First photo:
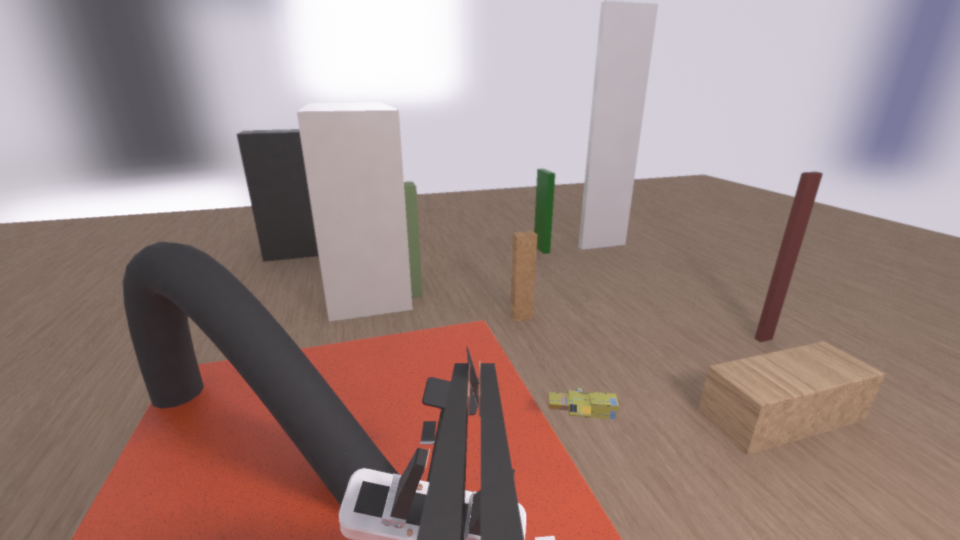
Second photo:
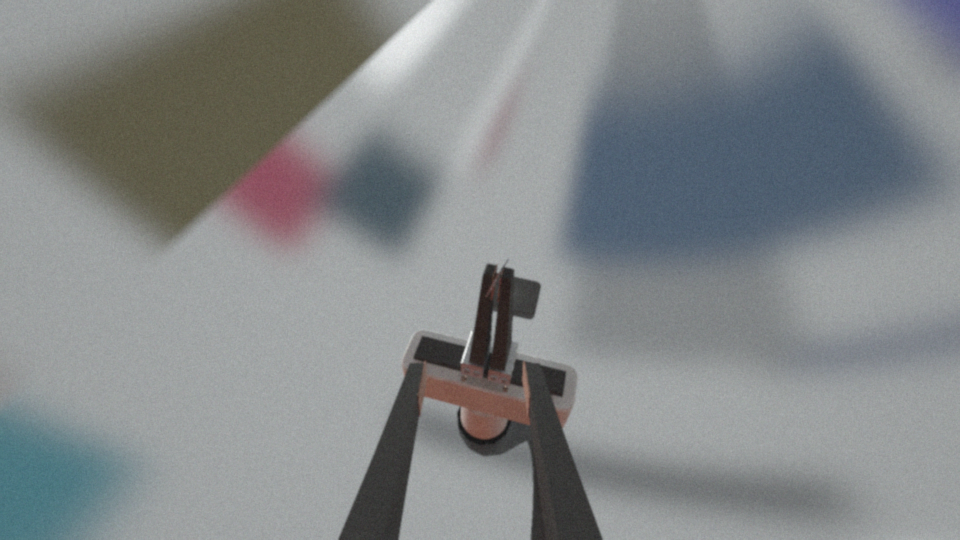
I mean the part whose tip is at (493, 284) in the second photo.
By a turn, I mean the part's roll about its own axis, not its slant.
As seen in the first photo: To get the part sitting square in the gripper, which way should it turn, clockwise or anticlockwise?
clockwise
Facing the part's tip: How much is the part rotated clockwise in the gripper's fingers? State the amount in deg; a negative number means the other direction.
+18
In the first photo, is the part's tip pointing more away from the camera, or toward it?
away
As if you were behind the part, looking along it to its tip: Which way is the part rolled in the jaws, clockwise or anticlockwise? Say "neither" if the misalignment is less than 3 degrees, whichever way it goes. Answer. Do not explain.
anticlockwise
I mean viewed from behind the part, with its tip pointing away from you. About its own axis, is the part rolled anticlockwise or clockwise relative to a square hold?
anticlockwise
